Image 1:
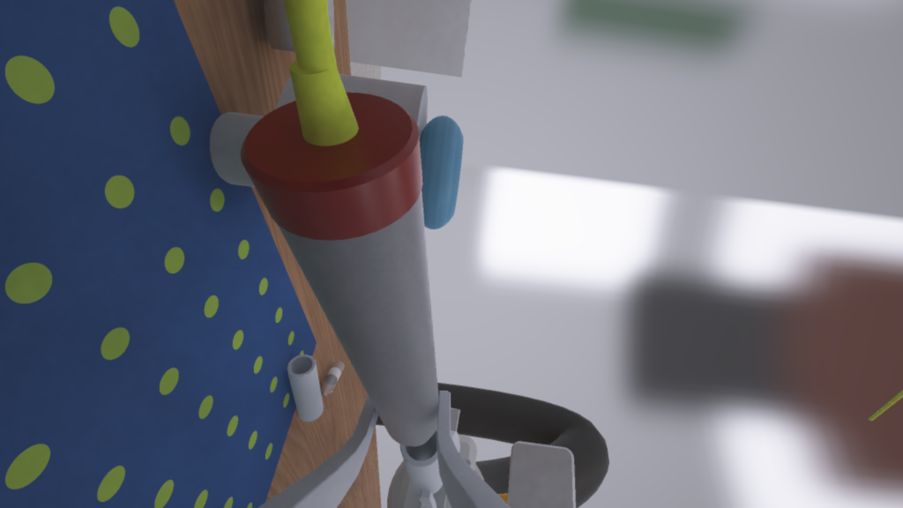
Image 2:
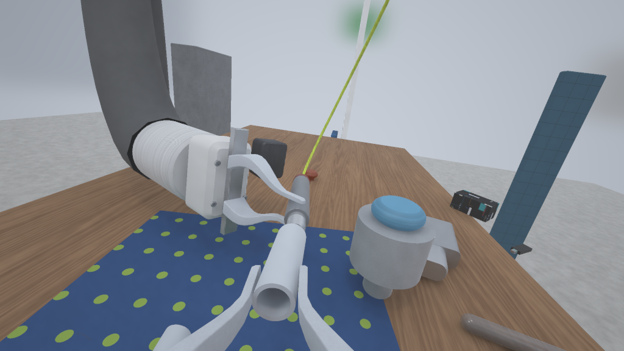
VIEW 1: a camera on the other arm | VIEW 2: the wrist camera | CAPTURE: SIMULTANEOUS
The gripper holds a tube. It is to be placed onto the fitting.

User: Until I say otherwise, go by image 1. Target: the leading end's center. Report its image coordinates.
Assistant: (422, 441)
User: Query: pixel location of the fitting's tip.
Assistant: (416, 429)
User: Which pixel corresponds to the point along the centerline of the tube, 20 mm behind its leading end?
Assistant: (424, 457)
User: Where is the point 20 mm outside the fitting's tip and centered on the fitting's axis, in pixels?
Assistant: (420, 443)
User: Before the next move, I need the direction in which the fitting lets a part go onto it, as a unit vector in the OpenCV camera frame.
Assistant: [0.00, -0.64, -0.77]
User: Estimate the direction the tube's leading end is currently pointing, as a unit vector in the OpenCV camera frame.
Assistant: [0.01, -0.69, -0.72]
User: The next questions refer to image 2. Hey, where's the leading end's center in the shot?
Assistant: (291, 236)
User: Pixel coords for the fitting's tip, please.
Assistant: (295, 231)
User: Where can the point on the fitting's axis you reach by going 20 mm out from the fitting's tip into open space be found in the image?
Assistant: (293, 249)
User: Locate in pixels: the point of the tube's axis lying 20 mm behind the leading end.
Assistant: (286, 257)
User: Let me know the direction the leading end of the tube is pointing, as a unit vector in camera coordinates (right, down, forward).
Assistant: [0.05, -0.24, 0.97]
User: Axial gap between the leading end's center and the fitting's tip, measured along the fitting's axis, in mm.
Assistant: 9.6 mm
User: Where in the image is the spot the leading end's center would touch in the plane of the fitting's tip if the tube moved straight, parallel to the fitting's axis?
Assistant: (293, 228)
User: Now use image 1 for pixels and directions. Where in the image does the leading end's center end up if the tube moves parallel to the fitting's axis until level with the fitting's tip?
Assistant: (420, 434)
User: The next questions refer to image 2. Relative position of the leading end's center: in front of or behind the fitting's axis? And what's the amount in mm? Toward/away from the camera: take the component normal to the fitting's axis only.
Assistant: 1.4 mm in front
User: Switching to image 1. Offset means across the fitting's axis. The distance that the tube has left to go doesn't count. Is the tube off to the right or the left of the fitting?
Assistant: It's off to the right.
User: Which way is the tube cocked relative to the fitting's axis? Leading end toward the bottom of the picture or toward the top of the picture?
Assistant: up
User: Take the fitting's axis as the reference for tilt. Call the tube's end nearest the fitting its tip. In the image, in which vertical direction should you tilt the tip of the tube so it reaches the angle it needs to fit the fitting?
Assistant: Down
